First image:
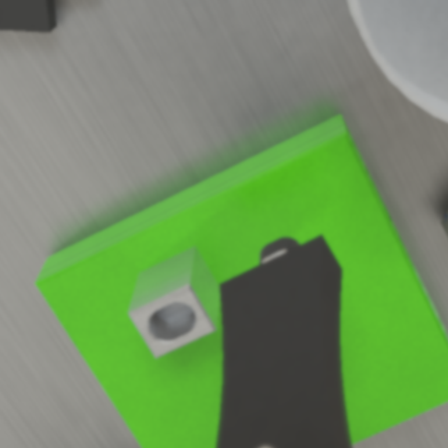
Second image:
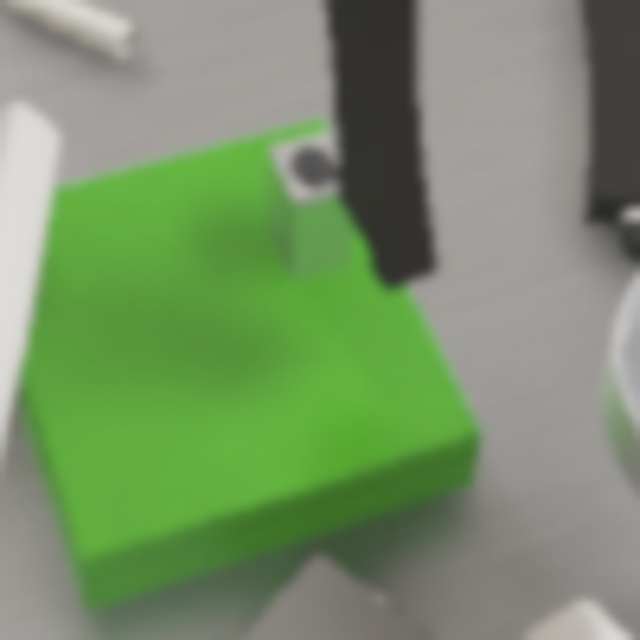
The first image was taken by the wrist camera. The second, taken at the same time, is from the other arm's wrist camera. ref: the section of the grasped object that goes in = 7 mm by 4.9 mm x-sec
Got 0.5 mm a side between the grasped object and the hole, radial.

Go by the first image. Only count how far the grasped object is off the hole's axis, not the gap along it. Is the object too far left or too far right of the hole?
right

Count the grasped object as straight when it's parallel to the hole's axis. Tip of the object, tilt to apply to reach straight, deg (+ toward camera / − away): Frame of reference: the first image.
-7°

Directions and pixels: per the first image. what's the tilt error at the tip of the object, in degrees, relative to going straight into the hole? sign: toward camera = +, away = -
+7°

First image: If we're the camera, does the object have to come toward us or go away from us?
away from us

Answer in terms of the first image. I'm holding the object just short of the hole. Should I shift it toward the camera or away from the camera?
I should shift it away from the camera.

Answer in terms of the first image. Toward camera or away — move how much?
13.8 mm away from the camera.
